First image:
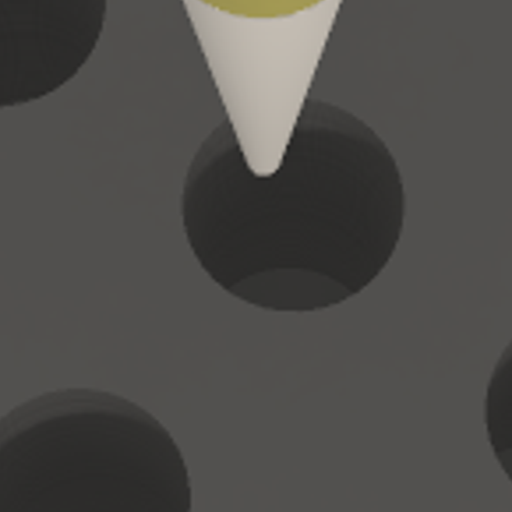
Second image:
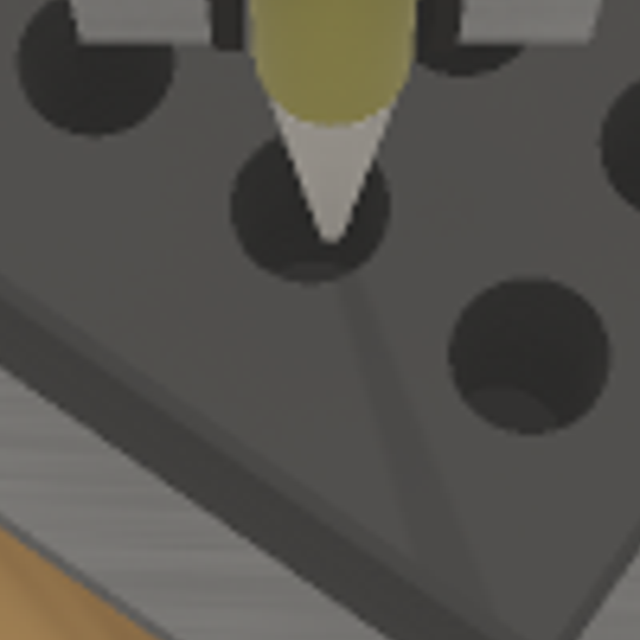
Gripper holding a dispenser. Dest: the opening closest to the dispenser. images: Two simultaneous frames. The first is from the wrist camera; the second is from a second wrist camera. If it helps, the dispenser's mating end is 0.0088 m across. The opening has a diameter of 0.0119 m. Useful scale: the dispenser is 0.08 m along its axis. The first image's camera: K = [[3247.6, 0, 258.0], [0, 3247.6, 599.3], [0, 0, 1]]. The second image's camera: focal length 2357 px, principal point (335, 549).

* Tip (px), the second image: (331, 229)
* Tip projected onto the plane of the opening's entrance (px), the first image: (263, 166)
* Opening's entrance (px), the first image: (293, 204)
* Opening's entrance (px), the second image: (310, 206)
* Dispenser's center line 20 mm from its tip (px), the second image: (332, 132)
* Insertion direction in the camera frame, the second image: [0.00, 0.18, 0.98]
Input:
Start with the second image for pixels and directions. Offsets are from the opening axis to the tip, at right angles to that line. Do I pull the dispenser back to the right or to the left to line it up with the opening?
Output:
left
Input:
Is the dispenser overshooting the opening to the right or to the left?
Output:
right
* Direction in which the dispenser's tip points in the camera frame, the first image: [0.00, 0.18, 0.98]
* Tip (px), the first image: (263, 159)
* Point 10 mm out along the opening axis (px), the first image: (295, 145)
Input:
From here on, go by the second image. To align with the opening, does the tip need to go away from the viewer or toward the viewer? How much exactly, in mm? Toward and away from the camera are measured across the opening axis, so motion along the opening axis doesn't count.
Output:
Away, 2.2 mm
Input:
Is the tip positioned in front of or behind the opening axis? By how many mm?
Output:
In front, 2.2 mm
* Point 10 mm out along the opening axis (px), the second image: (309, 160)
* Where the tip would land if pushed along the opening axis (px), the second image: (331, 234)
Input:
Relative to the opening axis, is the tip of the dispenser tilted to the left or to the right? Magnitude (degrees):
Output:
0°
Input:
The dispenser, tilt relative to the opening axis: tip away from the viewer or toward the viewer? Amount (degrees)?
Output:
0°
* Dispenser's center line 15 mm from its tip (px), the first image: (262, 62)
